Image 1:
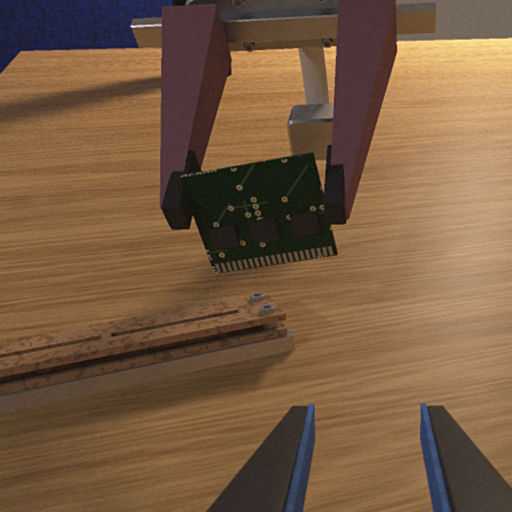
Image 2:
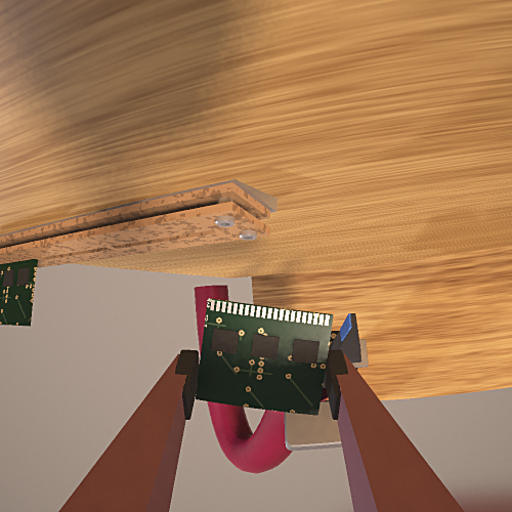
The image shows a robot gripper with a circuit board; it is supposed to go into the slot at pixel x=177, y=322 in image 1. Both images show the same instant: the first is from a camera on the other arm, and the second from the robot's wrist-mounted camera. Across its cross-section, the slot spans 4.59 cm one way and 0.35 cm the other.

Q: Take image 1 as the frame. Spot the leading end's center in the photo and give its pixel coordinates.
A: (275, 263)

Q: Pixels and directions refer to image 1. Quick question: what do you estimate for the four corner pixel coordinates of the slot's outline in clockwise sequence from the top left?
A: (110, 333), (237, 309), (239, 312), (111, 337)

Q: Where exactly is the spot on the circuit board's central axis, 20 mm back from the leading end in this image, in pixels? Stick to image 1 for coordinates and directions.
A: (260, 212)

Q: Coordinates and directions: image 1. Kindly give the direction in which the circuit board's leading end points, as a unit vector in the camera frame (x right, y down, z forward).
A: [0.19, 0.83, 0.53]

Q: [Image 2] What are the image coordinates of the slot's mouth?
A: (159, 240)

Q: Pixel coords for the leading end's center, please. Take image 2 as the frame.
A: (270, 306)

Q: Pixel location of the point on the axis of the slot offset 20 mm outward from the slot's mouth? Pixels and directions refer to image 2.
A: (156, 295)

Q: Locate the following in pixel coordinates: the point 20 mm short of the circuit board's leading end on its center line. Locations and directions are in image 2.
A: (263, 362)

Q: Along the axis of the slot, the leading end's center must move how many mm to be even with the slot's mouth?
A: 22.7 mm

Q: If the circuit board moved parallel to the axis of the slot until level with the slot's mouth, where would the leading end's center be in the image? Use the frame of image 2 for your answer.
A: (270, 244)

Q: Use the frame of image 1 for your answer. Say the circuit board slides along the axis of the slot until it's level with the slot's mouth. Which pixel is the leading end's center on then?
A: (281, 324)

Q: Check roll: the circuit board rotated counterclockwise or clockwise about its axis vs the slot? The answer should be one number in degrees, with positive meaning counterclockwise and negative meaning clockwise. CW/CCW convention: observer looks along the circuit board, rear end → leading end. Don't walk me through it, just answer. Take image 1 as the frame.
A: -26

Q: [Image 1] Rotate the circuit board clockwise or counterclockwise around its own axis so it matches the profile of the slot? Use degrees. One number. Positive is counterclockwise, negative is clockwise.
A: 26

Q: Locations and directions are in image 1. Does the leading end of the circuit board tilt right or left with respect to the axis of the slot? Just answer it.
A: right

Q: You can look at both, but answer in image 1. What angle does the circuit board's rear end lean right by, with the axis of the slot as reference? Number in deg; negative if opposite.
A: -11

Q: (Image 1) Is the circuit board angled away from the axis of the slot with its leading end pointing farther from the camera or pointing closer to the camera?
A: farther

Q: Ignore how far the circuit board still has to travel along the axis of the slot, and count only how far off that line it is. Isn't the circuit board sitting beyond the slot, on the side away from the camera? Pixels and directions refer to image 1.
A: No

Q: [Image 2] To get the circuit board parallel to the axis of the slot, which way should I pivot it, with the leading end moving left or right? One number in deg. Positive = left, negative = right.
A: 6
